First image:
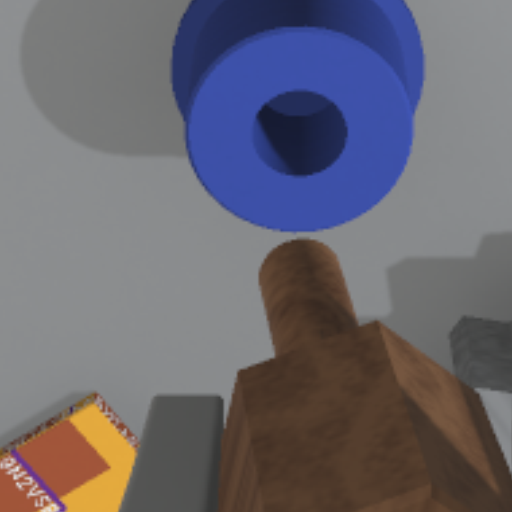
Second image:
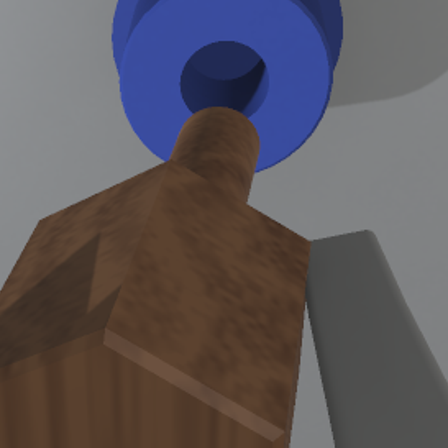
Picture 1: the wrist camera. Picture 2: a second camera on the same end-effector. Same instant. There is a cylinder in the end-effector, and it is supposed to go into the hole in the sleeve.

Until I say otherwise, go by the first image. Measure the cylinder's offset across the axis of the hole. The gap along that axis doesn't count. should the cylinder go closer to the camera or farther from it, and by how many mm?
closer to the camera, 3 mm
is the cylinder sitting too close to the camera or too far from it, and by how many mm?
too far from the camera, 3 mm
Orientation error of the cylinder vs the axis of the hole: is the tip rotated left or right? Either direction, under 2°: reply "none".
Left
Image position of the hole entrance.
(299, 133)
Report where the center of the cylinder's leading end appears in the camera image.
(298, 269)
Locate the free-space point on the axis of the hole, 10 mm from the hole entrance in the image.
(300, 186)
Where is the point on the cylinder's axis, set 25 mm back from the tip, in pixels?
(348, 458)
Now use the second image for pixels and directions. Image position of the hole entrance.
(224, 83)
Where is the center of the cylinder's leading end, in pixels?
(220, 140)
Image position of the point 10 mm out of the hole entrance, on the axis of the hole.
(223, 123)
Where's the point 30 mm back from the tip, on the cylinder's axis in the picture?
(150, 357)
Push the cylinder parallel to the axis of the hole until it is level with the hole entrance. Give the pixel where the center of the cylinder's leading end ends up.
(222, 58)
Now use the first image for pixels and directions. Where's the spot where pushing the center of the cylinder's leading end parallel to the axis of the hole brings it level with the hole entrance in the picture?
(296, 158)
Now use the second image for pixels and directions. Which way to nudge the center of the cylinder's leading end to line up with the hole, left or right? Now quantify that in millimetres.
0 mm
